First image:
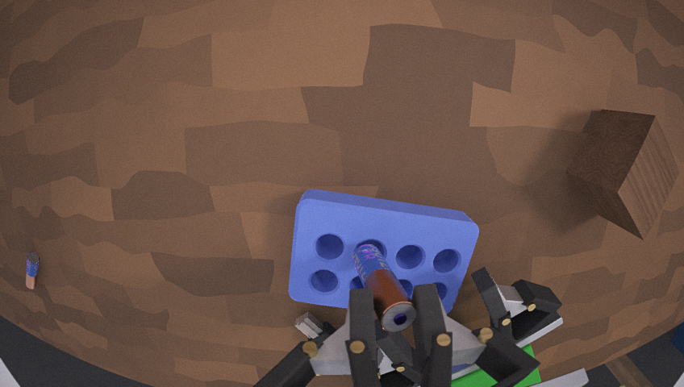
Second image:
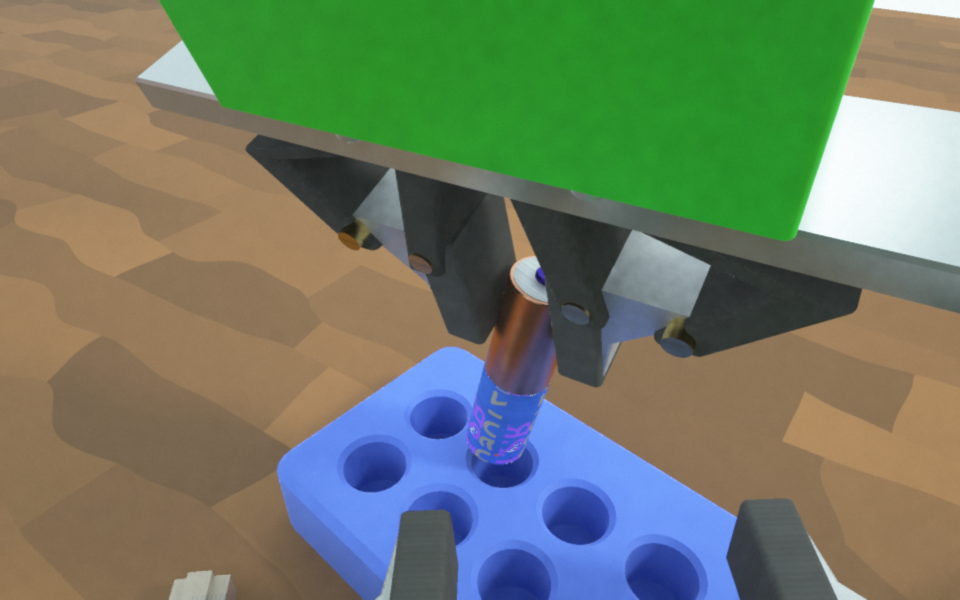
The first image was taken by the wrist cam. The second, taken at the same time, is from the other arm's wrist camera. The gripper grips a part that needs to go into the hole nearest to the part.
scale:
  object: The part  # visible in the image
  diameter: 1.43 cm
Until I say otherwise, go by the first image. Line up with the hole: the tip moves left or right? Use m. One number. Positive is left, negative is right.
-0.0024
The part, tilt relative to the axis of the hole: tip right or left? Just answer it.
Left
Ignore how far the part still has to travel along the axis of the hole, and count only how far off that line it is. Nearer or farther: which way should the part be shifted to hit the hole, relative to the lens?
Farther
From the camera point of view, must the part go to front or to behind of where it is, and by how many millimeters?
To behind, 1.1 mm
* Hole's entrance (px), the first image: [370, 253]
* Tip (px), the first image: [366, 256]
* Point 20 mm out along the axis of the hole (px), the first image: [373, 273]
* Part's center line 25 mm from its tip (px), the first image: [380, 282]
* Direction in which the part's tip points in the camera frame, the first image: [-0.17, -0.26, 0.95]
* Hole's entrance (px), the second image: [502, 458]
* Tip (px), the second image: [495, 439]
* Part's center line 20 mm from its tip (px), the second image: [513, 384]
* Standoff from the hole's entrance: 0.0045 m
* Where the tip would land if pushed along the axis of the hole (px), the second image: [494, 451]
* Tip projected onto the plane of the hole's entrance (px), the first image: [365, 252]
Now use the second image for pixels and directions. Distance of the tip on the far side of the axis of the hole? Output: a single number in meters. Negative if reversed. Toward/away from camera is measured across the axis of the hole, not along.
+0.0019
